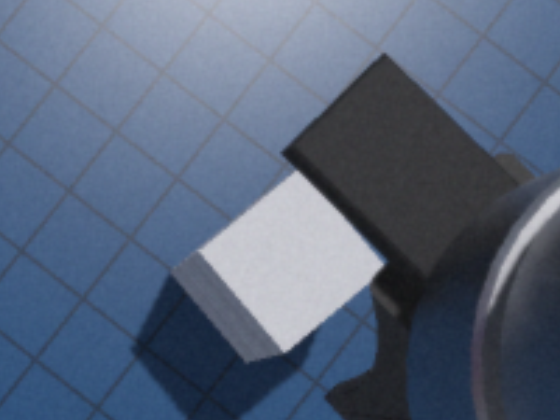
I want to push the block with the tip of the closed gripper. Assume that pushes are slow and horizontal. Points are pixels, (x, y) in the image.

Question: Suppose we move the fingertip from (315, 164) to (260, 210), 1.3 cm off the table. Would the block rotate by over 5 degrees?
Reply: Yes.
